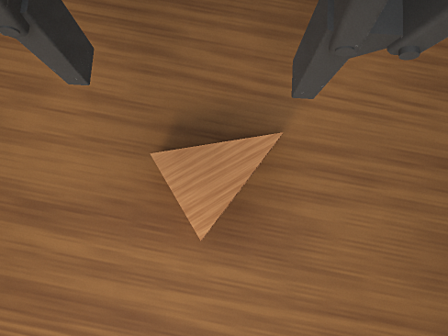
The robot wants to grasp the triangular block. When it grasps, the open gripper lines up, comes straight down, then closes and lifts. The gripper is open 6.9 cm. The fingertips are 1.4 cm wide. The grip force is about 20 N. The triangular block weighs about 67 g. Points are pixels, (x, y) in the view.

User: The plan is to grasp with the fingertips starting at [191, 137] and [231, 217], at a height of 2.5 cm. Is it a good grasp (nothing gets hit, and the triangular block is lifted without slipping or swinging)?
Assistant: Yes
